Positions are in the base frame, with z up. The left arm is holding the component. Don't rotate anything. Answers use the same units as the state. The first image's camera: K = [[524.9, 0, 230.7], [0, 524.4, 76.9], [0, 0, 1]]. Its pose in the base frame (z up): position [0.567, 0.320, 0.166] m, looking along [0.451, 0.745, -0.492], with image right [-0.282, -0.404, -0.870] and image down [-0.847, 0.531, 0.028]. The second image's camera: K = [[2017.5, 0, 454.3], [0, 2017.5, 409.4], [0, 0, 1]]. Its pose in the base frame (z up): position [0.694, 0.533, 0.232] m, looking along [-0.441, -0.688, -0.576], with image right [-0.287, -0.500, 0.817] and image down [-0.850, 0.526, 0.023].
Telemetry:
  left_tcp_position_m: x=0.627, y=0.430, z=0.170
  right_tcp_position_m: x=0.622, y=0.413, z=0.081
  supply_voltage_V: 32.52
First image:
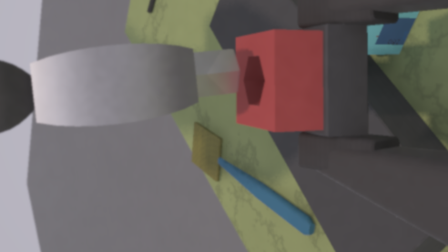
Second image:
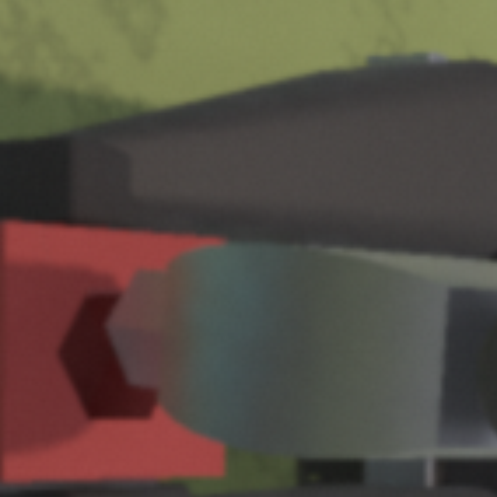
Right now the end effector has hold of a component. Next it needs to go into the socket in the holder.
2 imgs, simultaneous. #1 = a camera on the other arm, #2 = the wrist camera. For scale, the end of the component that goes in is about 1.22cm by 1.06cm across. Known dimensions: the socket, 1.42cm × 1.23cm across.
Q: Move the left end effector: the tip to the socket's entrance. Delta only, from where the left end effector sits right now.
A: x=-0.003, y=0.001, z=-0.006
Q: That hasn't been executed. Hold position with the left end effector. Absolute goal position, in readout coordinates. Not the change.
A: x=0.627, y=0.430, z=0.170
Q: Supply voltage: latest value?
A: 32.52 V
